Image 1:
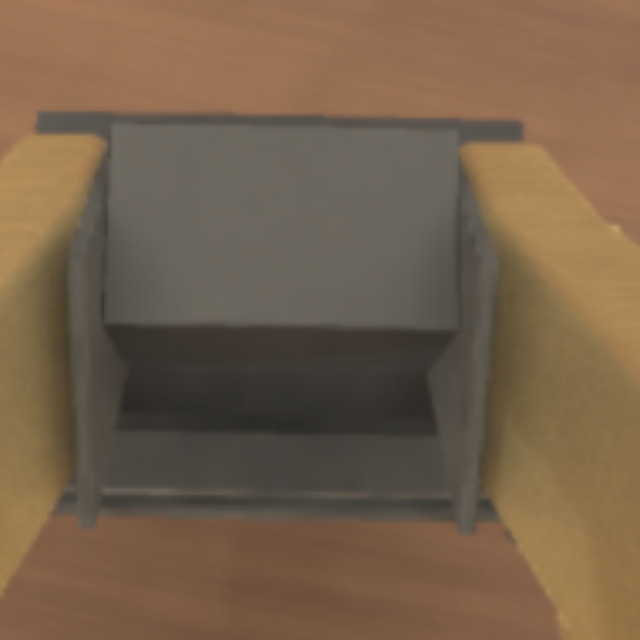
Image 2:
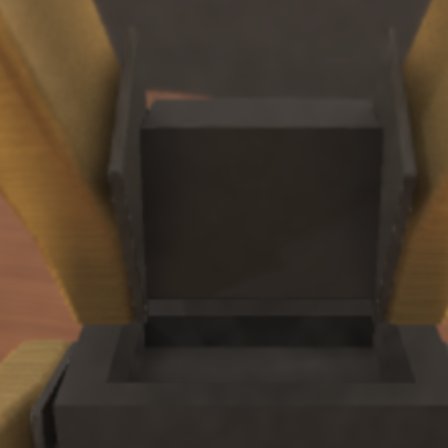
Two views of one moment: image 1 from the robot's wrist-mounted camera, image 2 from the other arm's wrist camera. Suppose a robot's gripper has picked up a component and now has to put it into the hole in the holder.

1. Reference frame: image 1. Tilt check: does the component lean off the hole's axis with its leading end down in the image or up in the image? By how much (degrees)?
0.0 degrees
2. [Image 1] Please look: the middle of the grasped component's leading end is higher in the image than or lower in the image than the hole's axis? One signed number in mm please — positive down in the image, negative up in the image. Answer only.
0.0
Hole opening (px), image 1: [278, 298]
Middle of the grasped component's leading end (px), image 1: [279, 280]
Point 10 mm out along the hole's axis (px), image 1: [279, 276]
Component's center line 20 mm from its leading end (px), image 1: [282, 227]
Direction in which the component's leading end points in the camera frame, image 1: [-0.01, 0.20, 0.98]
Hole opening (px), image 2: [260, 335]
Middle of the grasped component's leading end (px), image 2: [260, 275]
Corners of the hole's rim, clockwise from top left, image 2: [142, 303], [376, 303], [397, 375], [124, 375]
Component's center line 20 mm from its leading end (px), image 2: [260, 121]
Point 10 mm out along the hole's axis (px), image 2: [260, 264]
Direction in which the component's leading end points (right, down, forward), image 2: [0.00, 0.86, 0.51]
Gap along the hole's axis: 8.6 mm
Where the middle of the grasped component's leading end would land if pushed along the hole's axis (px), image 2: [260, 335]
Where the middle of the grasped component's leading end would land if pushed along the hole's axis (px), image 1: [278, 298]
